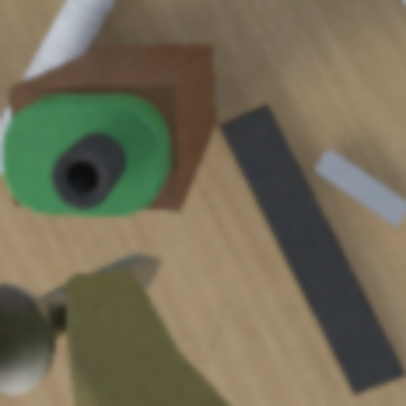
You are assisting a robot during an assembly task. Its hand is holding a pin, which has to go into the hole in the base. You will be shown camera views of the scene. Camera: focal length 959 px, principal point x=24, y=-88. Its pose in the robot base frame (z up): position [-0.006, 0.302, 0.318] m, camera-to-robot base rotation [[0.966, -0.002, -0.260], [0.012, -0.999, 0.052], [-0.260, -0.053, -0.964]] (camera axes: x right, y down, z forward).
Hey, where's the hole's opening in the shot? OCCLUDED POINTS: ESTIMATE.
x=81, y=178
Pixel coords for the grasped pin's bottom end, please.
x=159, y=261
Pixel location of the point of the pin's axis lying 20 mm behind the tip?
x=103, y=289
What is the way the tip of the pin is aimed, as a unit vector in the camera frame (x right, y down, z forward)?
[0.52, 0.11, 0.85]
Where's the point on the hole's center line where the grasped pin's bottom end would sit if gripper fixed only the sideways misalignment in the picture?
x=57, y=204
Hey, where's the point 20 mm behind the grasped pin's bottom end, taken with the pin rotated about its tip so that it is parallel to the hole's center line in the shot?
x=141, y=303
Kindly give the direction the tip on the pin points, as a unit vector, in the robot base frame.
[0.28, -0.06, -0.96]
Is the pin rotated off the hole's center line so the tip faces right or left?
right
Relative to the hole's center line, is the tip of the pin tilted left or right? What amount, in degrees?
16.2 deg right
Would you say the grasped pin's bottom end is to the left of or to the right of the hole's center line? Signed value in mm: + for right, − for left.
16.7
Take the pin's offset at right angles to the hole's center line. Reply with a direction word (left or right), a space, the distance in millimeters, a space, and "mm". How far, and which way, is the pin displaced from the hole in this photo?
right 16.7 mm
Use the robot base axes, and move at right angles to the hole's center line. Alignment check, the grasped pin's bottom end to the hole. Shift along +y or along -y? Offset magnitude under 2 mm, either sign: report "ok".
+y
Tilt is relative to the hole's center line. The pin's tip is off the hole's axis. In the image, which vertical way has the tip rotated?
Down
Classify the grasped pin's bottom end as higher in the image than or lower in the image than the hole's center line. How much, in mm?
7.8 mm lower
